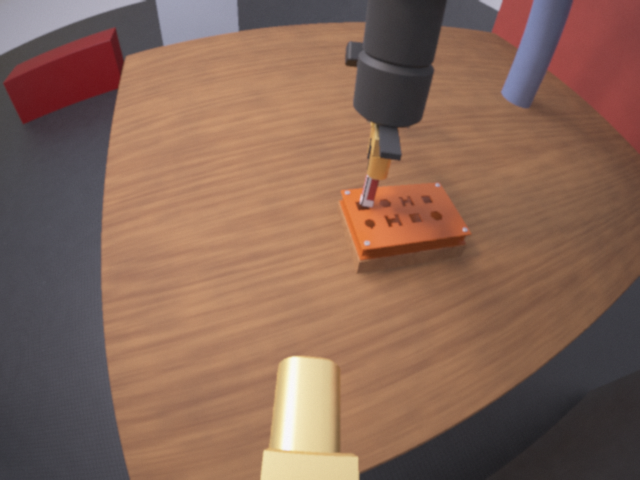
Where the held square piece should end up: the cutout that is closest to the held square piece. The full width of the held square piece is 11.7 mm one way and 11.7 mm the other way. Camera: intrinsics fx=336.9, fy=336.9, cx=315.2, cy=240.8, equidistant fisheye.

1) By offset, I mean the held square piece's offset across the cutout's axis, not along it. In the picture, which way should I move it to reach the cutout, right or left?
left
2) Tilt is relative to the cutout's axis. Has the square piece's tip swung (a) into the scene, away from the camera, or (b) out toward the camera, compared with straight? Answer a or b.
b
